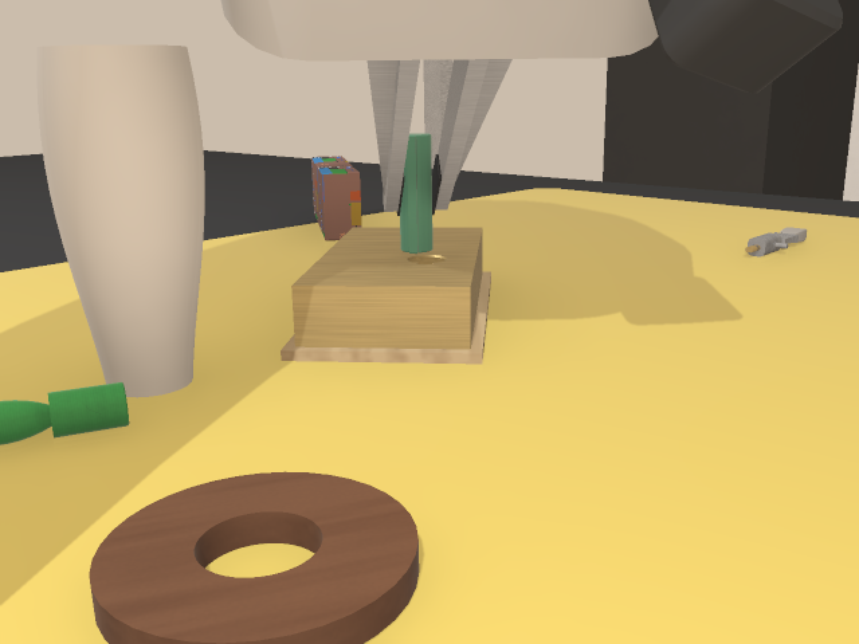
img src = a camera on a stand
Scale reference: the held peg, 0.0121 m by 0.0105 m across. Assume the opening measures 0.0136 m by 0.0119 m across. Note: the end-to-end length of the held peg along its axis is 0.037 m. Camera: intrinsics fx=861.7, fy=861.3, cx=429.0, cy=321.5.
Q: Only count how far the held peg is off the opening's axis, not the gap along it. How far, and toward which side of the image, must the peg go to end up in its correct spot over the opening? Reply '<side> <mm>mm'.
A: right 3mm
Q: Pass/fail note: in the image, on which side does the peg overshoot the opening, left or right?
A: Left
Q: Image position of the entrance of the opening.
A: (427,259)
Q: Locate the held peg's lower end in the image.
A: (416,249)
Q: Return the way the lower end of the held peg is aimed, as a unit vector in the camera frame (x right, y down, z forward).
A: [0.01, 0.96, 0.27]
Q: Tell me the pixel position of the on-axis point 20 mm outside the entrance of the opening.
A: (426,196)
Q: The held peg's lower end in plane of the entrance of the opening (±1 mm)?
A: No
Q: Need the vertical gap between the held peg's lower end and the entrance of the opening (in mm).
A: 3
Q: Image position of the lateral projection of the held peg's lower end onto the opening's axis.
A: (427,251)
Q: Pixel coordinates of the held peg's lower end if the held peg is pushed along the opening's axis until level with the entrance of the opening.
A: (416,257)
